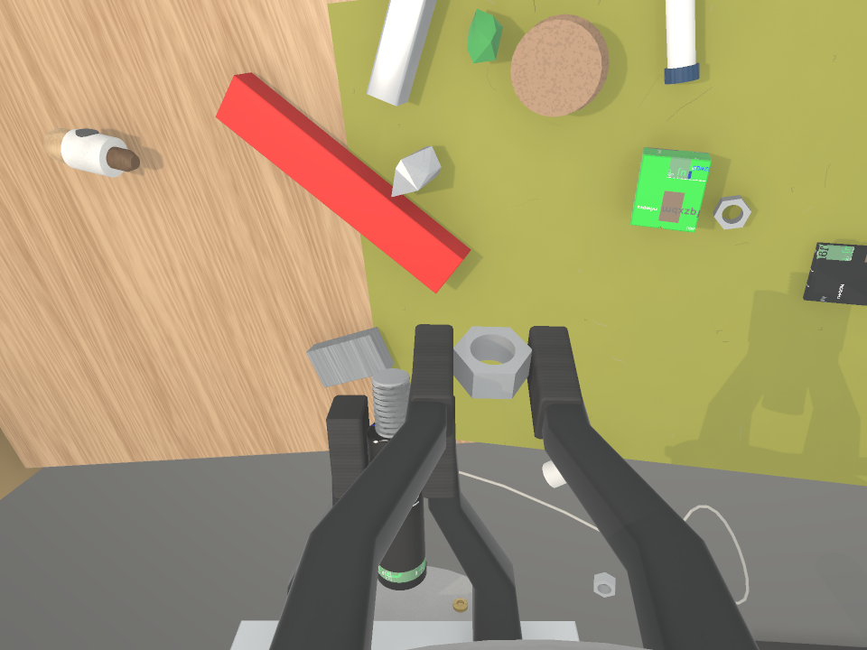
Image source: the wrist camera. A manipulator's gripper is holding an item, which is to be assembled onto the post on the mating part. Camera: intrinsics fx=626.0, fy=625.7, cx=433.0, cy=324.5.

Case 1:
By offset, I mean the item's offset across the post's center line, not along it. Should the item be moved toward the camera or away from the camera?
away from the camera
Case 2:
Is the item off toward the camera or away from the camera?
toward the camera
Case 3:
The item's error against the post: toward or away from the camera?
Toward
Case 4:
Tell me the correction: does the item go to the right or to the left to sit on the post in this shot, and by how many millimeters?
To the left, 25 millimeters
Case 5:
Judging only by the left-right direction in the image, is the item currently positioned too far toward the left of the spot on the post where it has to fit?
No
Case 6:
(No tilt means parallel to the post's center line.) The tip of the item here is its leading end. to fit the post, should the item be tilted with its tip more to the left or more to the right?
right
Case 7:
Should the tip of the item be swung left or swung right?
It should be swung right.
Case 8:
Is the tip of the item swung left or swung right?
It's swung left.
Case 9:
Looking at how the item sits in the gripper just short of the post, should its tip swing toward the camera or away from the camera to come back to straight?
Its tip should swing 18.6° toward the camera.
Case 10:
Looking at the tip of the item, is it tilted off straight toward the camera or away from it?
Away
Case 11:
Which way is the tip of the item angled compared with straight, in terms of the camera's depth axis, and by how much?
Away from the camera, 18.6°
